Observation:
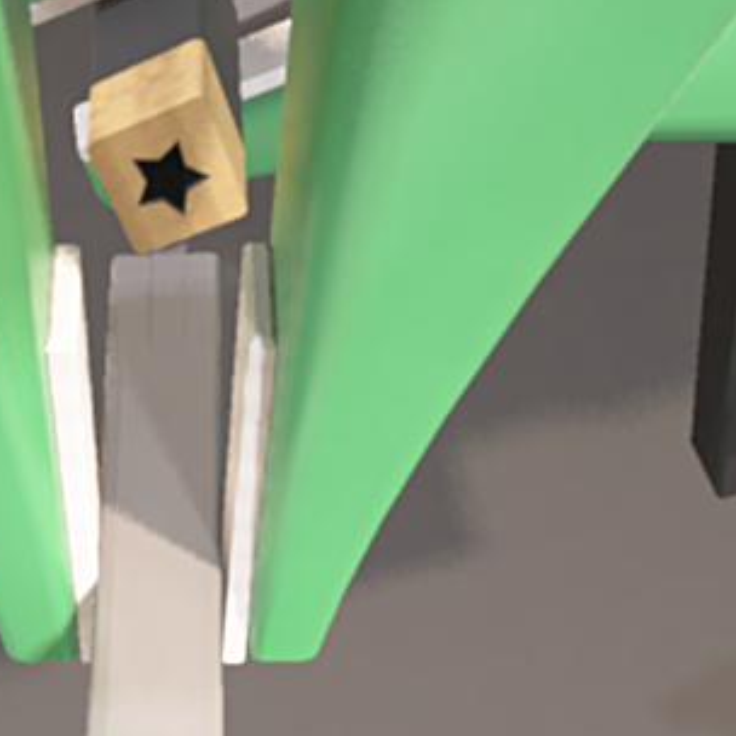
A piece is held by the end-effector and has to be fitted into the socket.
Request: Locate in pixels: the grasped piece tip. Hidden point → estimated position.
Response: [169, 264]
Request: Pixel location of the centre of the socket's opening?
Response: [168, 180]
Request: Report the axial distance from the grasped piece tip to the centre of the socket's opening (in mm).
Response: 3 mm
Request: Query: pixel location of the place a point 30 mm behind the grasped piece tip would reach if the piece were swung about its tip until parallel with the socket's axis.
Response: [168, 612]
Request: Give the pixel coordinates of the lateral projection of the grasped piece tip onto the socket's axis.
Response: [168, 207]
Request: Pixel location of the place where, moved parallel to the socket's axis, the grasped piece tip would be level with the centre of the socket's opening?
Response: [169, 237]
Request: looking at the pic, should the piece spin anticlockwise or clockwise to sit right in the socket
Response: anticlockwise
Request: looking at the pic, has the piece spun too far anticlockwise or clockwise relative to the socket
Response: clockwise
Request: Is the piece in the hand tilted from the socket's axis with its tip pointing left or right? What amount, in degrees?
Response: right, 1°
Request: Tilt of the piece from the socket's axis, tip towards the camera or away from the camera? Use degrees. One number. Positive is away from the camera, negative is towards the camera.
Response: -2
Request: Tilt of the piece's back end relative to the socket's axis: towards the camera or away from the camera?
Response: away
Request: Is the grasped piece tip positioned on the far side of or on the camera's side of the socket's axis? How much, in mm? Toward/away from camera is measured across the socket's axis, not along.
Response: far side, 4 mm
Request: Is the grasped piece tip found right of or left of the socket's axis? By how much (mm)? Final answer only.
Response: 0 mm
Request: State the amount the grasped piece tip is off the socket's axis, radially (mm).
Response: 4 mm
